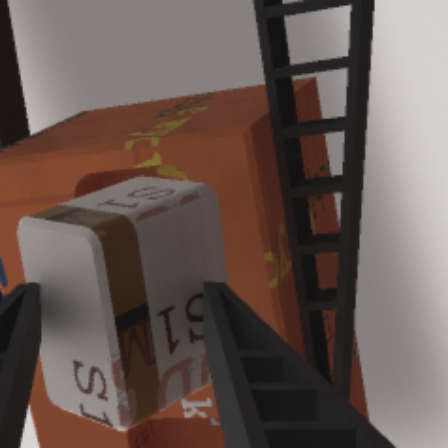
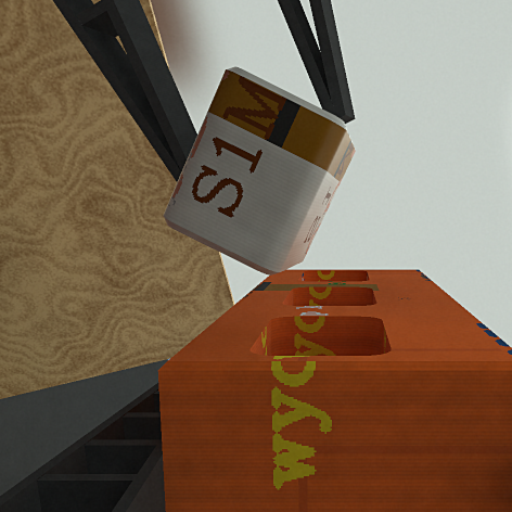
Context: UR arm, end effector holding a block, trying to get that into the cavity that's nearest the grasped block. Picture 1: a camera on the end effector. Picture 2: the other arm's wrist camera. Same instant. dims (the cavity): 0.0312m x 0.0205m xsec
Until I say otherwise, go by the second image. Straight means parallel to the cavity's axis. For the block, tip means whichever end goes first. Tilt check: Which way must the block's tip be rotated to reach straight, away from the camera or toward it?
The tip must be rotated 4° toward the camera.
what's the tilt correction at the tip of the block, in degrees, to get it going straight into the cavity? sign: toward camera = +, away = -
+4°
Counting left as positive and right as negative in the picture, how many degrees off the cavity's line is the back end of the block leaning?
-26°
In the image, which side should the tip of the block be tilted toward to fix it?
Right
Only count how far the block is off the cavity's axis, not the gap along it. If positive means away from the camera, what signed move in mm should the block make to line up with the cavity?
+0.7 mm
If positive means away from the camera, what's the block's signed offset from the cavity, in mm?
-0.7 mm
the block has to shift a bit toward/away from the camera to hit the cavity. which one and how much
away, 0.7 mm
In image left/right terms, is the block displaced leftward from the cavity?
Yes
